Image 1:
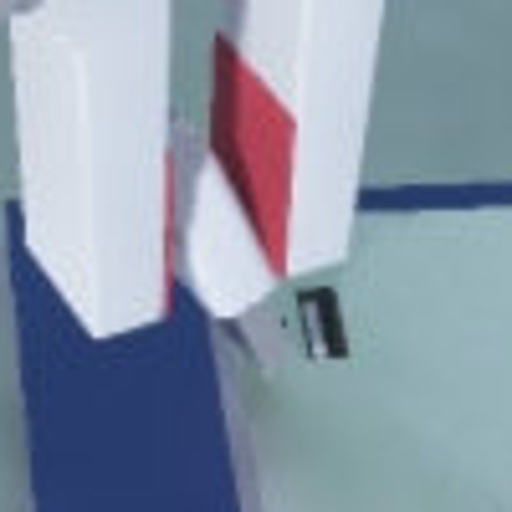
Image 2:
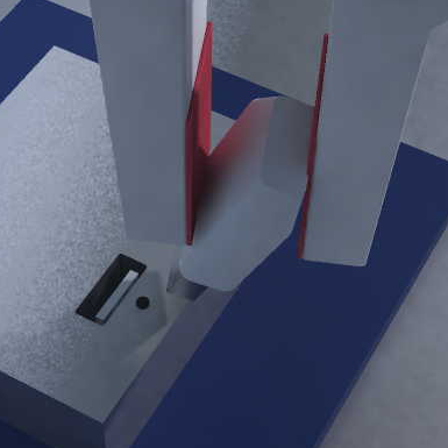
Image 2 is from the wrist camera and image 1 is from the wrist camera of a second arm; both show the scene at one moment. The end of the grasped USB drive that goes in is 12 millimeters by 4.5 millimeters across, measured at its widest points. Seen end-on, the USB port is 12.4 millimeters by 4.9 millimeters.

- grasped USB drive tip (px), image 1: (259, 341)
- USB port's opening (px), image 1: (322, 323)
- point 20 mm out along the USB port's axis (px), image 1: (333, 195)
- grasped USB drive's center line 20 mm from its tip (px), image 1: (192, 218)
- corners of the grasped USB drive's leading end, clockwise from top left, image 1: (219, 327), (251, 306), (299, 355), (266, 377)
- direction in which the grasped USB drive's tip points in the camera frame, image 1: [0.26, 0.67, 0.69]
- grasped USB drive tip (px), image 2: (187, 259)
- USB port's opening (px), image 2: (111, 288)
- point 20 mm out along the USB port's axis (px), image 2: (103, 199)
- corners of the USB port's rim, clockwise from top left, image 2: (119, 252), (148, 265), (103, 326), (73, 312)
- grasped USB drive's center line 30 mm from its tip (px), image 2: (267, 170)
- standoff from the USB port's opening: 4.4 mm
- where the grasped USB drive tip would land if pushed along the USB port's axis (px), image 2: (188, 278)
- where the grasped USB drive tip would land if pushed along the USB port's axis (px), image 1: (257, 368)
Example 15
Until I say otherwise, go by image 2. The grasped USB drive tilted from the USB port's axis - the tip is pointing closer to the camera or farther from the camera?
farther
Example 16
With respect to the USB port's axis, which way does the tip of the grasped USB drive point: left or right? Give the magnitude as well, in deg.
left, 18.0°
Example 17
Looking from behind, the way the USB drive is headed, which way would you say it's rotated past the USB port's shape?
Counterclockwise.
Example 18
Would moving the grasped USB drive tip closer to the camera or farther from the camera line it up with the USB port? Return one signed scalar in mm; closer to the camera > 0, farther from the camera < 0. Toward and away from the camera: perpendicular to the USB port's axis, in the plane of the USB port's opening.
1.3
